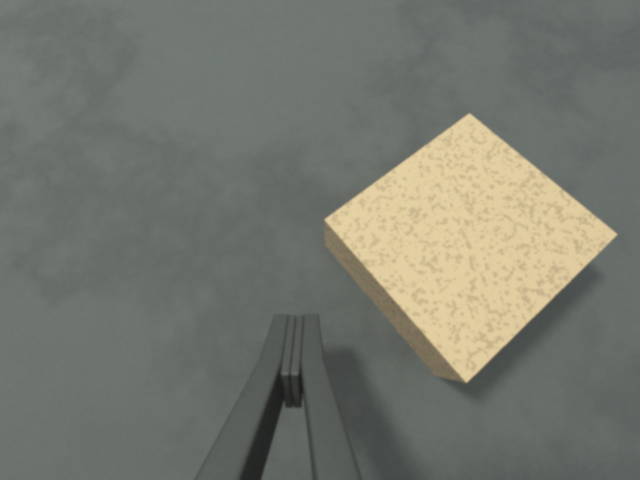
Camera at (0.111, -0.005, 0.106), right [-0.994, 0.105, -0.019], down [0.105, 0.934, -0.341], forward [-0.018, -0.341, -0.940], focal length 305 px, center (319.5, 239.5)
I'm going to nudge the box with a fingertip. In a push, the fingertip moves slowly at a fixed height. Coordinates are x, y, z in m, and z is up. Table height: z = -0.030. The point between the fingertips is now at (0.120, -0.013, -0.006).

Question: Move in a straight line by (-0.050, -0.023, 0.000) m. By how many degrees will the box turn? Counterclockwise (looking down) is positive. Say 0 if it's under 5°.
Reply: 0

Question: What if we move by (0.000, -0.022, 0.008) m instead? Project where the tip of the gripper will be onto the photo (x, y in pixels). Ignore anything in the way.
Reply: (290, 265)
